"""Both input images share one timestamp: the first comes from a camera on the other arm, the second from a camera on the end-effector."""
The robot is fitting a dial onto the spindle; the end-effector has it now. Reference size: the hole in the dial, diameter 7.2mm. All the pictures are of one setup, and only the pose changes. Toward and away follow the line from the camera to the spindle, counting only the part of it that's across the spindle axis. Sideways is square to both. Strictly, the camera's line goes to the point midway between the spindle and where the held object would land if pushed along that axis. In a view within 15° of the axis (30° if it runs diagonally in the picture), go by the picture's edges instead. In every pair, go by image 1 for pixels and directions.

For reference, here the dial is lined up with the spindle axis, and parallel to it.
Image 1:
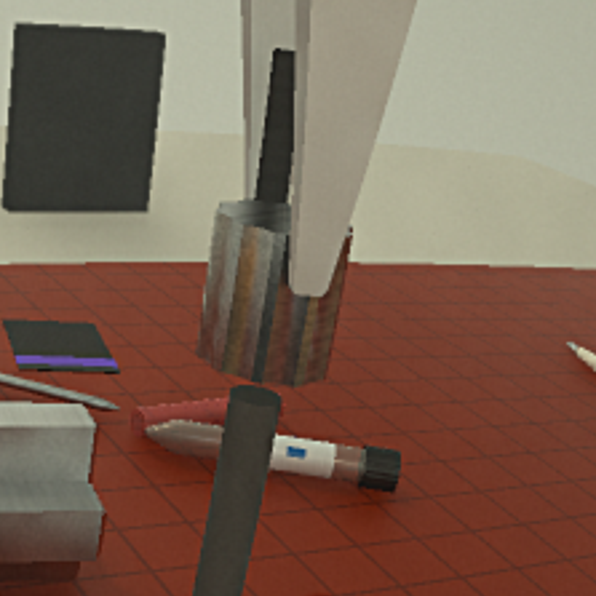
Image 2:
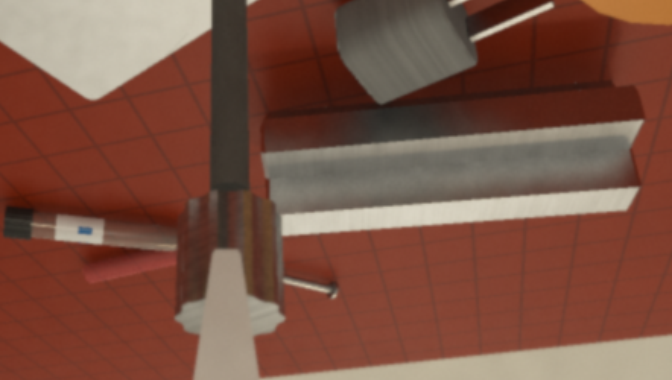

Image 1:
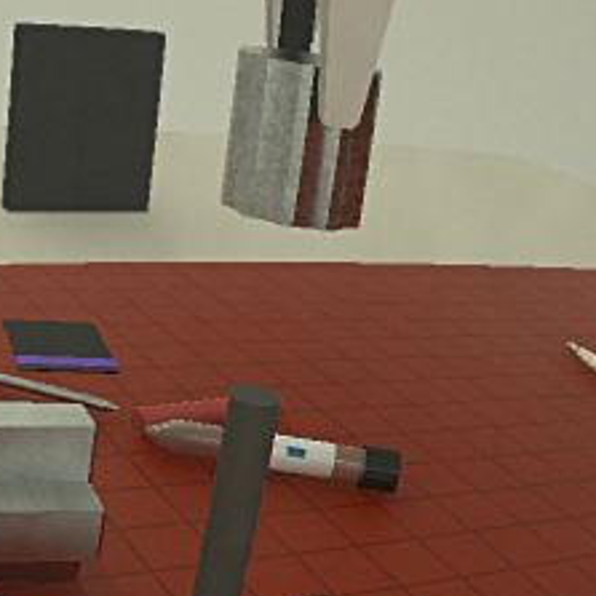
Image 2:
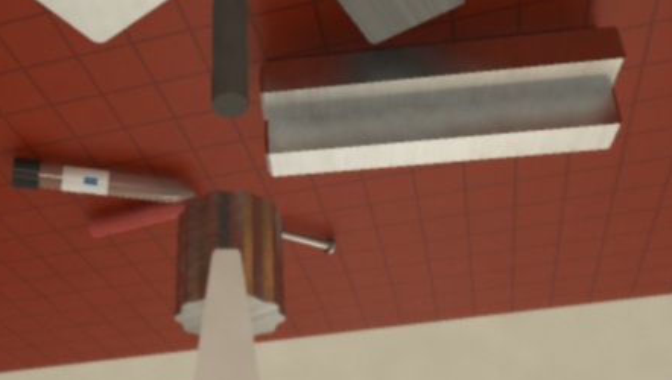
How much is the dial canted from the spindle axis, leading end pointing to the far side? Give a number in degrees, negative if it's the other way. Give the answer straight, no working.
0.1
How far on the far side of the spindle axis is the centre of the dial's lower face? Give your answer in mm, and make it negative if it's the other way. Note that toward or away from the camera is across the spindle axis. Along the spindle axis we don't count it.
-1.3
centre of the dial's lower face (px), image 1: (290, 210)
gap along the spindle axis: 25.0 mm

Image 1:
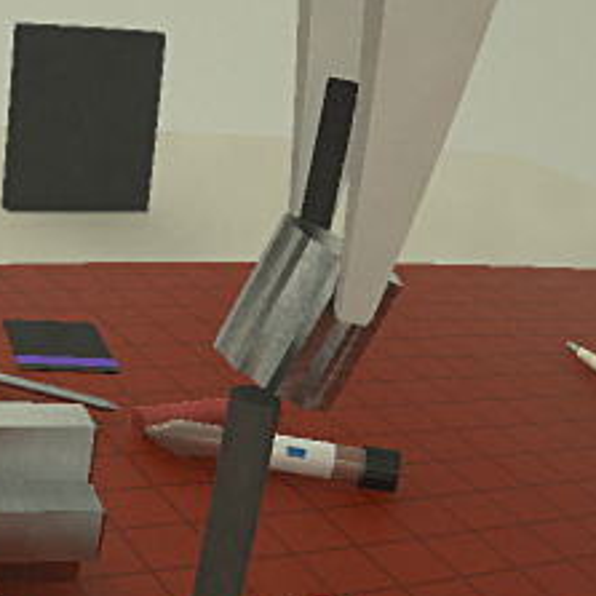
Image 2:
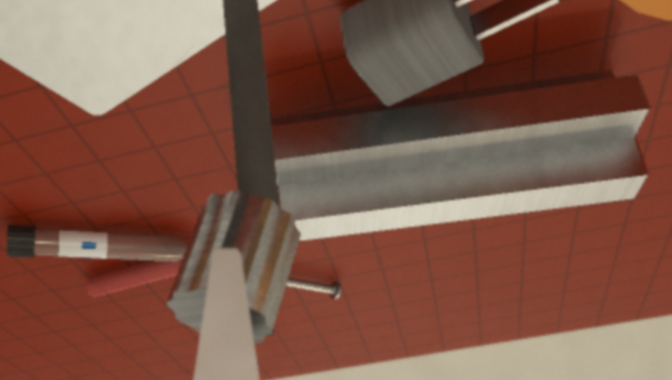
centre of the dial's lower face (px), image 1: (272, 373)
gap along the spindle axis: 3.1 mm

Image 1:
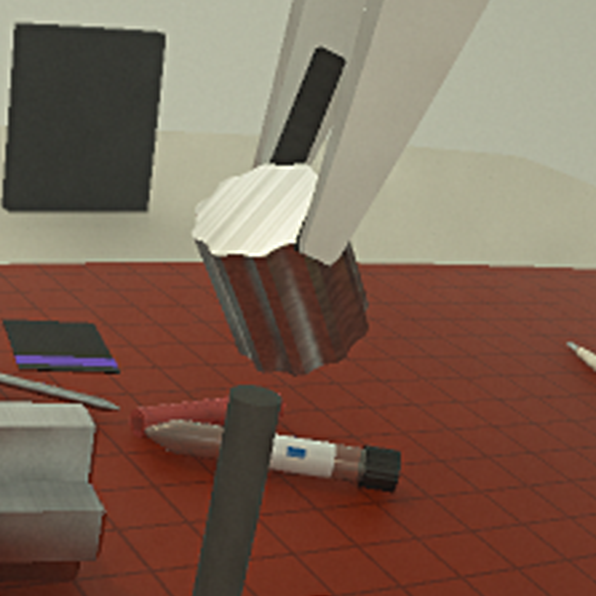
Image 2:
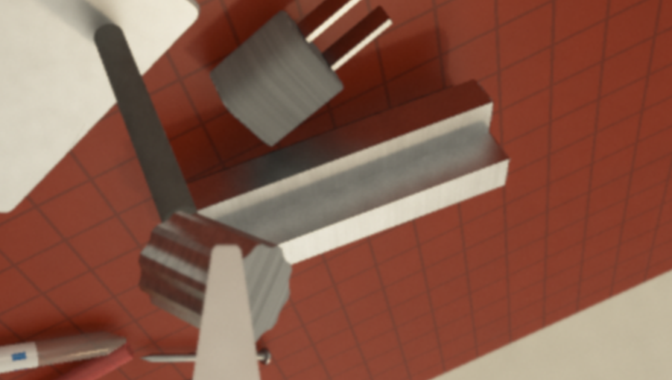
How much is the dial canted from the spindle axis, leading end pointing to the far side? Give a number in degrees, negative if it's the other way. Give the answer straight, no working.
26.5
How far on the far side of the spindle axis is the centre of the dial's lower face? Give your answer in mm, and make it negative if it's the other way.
-1.5
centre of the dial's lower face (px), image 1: (302, 326)
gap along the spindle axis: 10.9 mm
